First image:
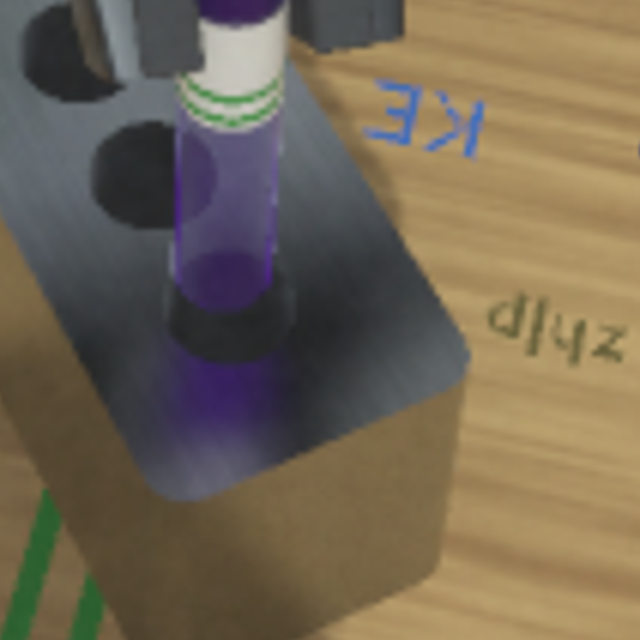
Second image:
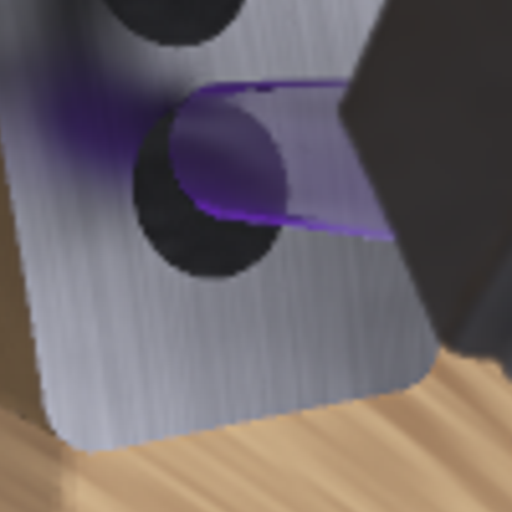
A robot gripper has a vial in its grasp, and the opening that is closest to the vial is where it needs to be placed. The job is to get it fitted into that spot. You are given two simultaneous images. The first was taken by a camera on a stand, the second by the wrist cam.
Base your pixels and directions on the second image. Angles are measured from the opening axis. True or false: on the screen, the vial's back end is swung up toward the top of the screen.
True
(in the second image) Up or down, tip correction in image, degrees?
Up 2.4°
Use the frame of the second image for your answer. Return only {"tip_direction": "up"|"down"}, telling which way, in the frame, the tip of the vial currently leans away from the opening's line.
{"tip_direction": "down"}
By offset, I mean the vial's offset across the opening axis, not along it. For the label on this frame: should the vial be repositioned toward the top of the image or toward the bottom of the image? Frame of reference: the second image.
Bottom
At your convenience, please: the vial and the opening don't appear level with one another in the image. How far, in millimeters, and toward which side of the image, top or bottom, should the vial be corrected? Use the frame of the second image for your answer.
Toward the bottom, 3 mm
